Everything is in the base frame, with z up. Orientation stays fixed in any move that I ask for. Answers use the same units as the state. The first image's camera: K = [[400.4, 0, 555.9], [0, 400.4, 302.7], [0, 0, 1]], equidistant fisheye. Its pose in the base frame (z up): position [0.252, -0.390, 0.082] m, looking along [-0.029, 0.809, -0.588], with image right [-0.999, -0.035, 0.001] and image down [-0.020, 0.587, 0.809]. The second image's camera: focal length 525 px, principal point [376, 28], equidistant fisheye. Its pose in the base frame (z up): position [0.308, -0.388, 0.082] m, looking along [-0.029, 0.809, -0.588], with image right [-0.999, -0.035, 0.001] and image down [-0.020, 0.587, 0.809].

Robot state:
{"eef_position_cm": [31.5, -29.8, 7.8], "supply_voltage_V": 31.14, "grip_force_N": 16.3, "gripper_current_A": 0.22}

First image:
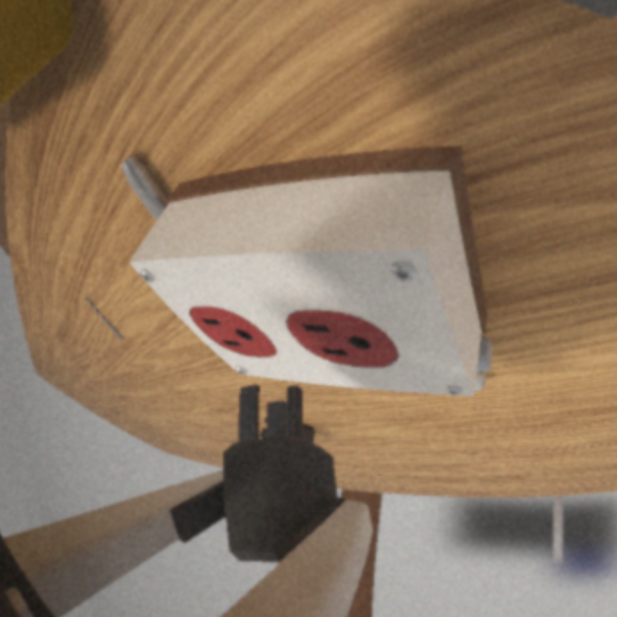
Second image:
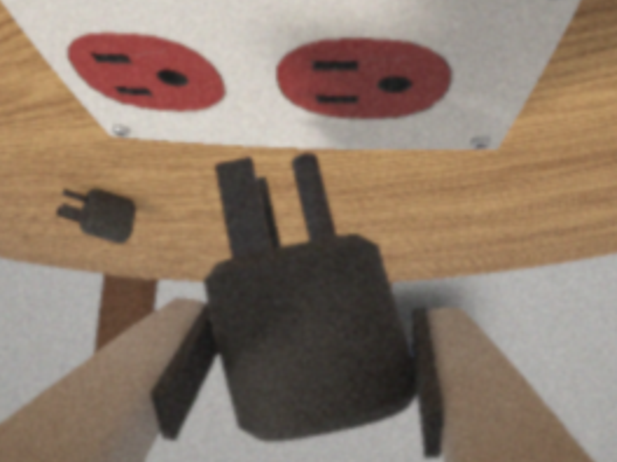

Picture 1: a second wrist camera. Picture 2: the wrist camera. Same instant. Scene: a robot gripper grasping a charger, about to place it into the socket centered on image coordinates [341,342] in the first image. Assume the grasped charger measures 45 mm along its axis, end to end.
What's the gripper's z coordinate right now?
7.8

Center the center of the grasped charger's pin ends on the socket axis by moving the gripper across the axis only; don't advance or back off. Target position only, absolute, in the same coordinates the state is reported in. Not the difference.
[29.9, -29.7, 7.8]

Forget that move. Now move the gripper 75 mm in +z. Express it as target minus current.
[0.0, 0.0, 7.5]
